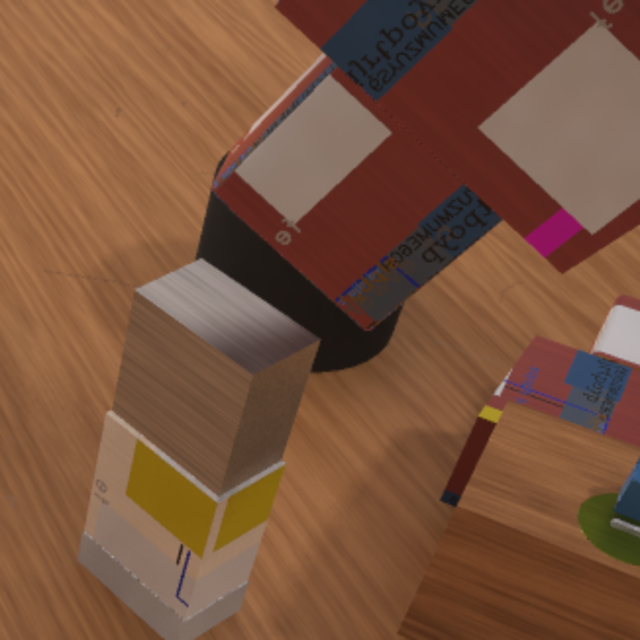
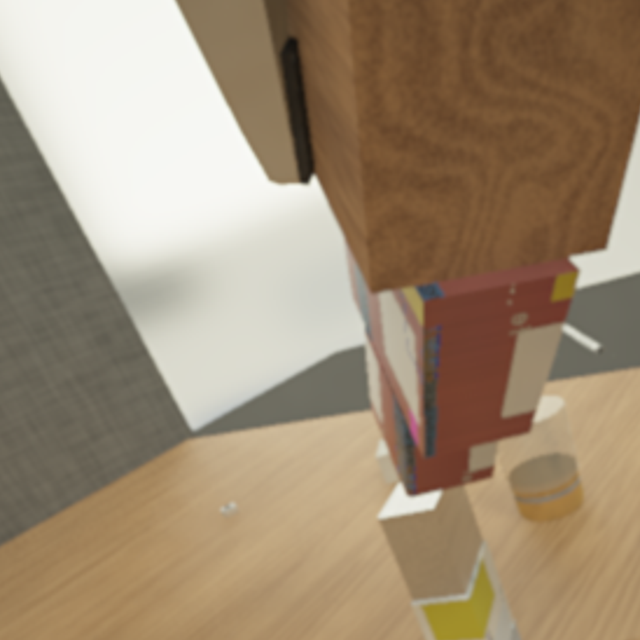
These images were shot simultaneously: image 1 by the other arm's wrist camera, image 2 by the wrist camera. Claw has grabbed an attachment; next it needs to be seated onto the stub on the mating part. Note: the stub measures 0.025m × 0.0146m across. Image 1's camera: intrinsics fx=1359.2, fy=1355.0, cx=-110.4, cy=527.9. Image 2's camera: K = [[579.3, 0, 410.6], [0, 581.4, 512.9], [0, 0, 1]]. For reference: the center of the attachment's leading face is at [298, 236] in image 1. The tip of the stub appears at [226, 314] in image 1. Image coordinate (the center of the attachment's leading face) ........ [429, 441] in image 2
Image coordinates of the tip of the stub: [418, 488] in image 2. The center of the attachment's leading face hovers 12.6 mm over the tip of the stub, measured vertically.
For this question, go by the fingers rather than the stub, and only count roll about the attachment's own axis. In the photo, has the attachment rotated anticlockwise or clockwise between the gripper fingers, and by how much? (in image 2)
It has rotated 18.1° anticlockwise between the fingers.

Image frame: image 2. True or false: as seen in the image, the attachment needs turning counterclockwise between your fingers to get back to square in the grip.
False

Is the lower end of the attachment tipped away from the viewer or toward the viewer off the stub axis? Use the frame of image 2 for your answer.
away

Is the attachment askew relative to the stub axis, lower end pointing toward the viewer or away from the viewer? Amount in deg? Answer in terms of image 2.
away, 28.9°

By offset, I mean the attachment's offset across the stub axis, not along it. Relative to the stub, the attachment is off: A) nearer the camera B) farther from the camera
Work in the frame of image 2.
A

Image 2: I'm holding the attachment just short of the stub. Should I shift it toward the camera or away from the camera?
I should shift it away from the camera.

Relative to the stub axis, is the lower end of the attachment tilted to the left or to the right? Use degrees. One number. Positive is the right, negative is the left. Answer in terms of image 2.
-13.8

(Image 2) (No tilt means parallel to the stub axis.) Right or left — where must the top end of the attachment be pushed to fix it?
It must be pushed to the left.

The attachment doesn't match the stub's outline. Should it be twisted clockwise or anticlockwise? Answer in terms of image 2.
clockwise

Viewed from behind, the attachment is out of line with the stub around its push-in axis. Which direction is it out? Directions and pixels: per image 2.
Counterclockwise

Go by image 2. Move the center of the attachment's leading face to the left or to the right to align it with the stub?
left

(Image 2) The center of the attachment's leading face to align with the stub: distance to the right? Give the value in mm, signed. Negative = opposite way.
-6.5

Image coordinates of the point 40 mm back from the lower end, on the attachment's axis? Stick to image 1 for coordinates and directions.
[526, 25]

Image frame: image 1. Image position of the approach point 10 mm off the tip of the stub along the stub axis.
[239, 260]

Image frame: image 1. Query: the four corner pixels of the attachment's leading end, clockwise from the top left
[232, 144], [380, 279], [368, 335], [208, 190]

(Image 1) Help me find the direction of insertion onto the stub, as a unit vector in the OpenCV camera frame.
[-0.02, 0.69, 0.73]

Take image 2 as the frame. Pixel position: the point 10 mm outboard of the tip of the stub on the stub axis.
[405, 452]

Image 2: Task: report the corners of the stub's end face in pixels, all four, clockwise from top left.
[406, 471], [456, 461], [433, 507], [377, 518]

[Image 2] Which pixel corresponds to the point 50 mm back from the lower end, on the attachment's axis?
[432, 225]

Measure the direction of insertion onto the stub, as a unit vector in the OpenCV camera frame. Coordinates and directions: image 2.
[0.34, 0.85, 0.41]

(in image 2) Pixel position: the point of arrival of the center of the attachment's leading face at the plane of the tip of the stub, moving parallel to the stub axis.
[446, 487]

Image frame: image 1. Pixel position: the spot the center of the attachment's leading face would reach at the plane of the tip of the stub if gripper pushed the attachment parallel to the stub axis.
[278, 305]

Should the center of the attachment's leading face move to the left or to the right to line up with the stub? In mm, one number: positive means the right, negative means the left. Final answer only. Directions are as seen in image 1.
-7.3

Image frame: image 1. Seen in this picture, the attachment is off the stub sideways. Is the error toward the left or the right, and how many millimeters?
Toward the right, 7.3 mm
